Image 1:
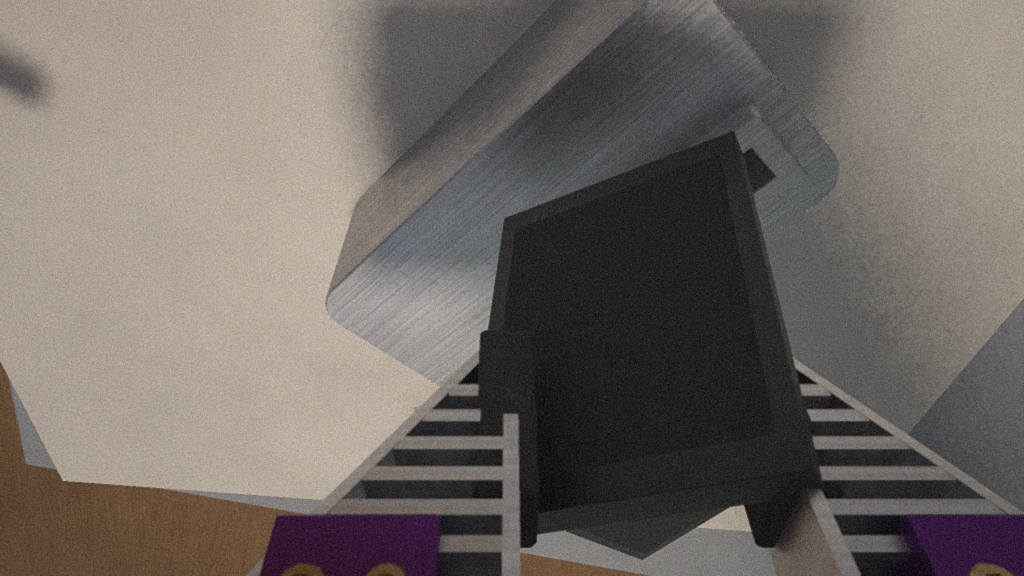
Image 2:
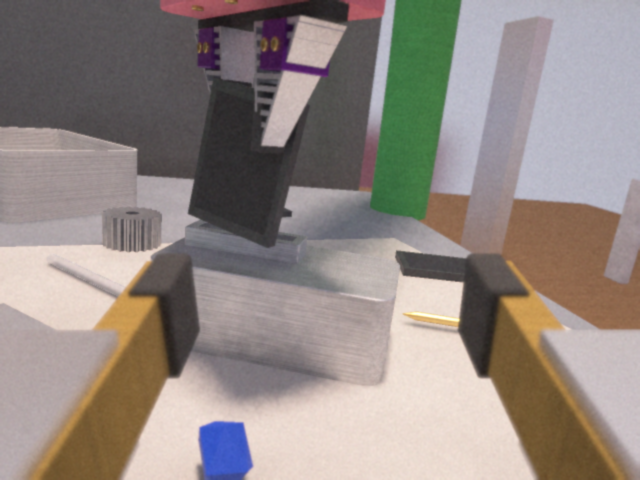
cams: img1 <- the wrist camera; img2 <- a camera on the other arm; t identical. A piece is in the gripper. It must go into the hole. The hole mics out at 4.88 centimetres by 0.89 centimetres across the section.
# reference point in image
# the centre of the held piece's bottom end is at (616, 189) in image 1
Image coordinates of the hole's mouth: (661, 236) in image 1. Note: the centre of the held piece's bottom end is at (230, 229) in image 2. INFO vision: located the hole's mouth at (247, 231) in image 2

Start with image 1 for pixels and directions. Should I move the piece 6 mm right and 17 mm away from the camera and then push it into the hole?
No. Tilt the piece's rear end 7 degrees right and 5 degrees toward the camera, pivoting on its leading end. Turn it 15 degrees counterclockwise, as seen from its rear end. Then make that move, and push it straight in.

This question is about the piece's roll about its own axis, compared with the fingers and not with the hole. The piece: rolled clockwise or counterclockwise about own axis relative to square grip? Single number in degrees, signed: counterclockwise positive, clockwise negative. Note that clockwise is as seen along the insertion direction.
30
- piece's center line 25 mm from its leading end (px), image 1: (619, 284)
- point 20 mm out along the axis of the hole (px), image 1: (680, 299)
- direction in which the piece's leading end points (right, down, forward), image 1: [0.09, -0.73, 0.68]
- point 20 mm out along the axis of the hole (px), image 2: (250, 192)
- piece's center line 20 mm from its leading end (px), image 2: (239, 188)
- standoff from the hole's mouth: 5 mm
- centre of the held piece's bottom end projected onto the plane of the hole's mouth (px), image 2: (229, 239)
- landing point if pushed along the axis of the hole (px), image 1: (613, 175)

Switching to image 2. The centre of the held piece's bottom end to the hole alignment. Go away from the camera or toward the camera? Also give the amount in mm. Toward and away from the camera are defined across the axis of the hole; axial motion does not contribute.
17 mm away

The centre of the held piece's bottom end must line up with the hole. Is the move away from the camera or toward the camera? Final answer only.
away
